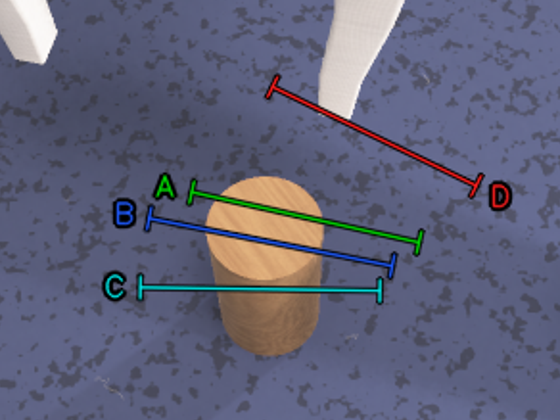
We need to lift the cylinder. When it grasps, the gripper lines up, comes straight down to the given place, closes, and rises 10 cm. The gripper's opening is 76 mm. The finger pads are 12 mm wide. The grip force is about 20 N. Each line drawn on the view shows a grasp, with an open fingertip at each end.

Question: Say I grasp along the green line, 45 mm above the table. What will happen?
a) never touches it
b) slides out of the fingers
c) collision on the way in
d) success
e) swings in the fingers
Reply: b
